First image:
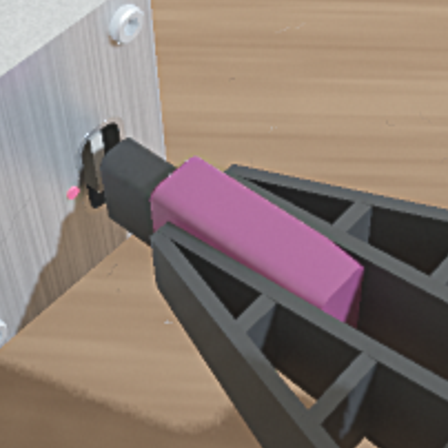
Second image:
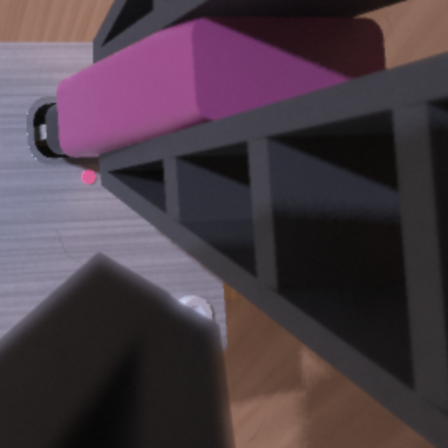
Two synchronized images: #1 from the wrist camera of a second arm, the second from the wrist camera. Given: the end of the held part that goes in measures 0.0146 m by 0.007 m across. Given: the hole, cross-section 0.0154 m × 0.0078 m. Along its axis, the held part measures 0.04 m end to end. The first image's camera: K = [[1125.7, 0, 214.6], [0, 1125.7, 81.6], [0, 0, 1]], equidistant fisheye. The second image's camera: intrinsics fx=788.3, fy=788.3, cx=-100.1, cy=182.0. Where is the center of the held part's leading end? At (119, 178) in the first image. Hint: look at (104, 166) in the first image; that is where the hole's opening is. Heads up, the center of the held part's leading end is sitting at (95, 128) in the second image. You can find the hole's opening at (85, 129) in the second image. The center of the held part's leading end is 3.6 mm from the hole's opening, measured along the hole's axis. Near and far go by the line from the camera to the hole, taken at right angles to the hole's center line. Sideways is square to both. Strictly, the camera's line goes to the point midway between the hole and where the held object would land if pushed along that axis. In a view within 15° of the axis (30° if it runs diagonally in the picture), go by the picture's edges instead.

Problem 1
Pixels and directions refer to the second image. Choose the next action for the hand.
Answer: It's lined up and straight, so guide it straight in.
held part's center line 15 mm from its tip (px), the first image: (195, 229)
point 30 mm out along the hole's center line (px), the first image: (258, 271)
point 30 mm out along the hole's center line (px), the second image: (204, 92)
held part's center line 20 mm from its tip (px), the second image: (171, 105)
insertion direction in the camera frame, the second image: [-0.18, 0.06, 0.98]
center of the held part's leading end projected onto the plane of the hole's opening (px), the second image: (84, 131)
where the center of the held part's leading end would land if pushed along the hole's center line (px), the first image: (102, 166)
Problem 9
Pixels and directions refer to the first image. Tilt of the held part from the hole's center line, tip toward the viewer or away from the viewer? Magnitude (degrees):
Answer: 0°
